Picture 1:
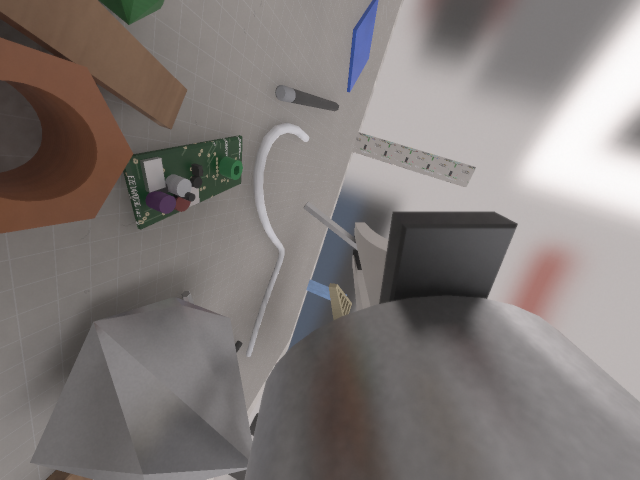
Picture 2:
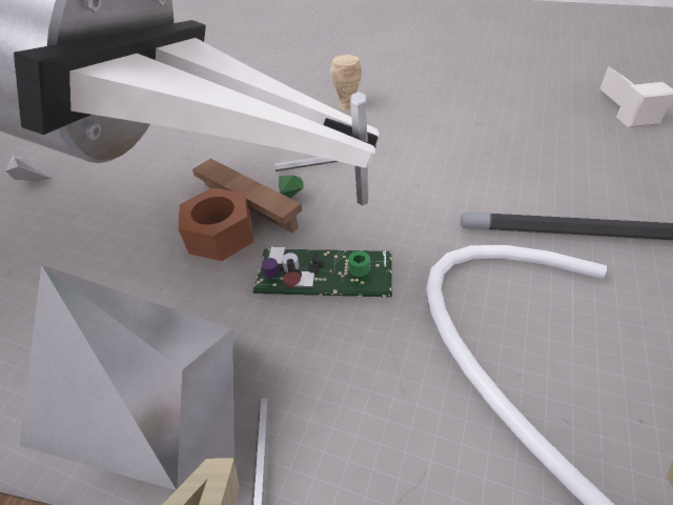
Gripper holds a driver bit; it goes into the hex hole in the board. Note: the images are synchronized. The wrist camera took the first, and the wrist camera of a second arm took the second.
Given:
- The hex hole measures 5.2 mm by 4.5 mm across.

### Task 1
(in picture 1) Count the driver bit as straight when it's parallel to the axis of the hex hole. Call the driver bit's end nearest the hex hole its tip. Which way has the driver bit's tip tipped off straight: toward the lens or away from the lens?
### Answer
Toward the lens, by 9°.
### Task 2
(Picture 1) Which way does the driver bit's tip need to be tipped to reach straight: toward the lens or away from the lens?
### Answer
Away from the lens, by 9°.
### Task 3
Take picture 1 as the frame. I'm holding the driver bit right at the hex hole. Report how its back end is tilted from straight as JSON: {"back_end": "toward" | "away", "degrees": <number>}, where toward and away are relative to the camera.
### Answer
{"back_end": "away", "degrees": 9}
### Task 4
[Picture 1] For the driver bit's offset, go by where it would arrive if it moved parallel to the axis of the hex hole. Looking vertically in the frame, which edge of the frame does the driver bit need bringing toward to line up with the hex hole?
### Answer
The top edge
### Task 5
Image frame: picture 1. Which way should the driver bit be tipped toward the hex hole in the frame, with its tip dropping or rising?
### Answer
dropping
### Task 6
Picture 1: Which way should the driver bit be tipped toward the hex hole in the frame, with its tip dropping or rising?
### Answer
dropping
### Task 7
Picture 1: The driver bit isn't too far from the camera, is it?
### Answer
Yes, it is.
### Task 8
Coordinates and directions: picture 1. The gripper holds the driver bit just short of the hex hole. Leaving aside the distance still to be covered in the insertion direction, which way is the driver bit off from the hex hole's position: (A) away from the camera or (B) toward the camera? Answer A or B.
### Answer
A
